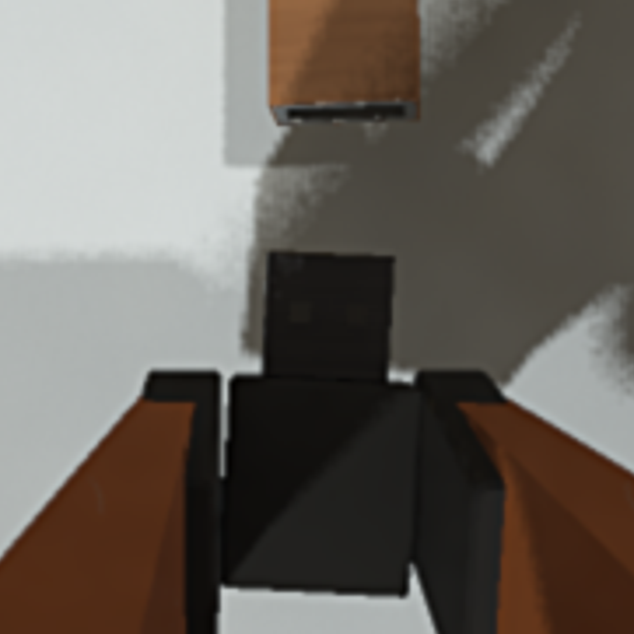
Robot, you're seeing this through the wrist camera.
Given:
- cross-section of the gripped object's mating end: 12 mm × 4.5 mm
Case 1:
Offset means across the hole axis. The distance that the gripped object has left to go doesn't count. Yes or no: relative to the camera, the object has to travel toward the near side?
No
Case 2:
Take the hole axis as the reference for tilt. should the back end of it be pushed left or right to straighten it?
right
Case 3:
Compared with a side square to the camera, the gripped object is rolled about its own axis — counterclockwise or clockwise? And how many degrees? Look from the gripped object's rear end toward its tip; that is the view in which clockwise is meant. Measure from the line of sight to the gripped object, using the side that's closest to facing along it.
Clockwise, 4 degrees
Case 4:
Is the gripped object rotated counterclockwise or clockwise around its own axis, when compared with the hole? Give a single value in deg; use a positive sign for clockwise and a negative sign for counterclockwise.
8
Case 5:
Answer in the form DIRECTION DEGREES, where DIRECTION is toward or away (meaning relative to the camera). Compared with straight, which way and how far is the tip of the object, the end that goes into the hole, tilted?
toward 7
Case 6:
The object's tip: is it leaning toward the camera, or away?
toward
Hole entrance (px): (345, 112)
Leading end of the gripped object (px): (329, 253)
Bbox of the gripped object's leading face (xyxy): [266, 249, 395, 257]
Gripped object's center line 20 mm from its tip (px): (319, 461)
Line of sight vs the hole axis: 74 degrees
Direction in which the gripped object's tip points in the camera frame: [0.05, -1.00, -0.04]
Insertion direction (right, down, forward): [0.01, -1.00, 0.08]
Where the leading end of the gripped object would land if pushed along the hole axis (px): (329, 88)
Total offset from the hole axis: 9 mm
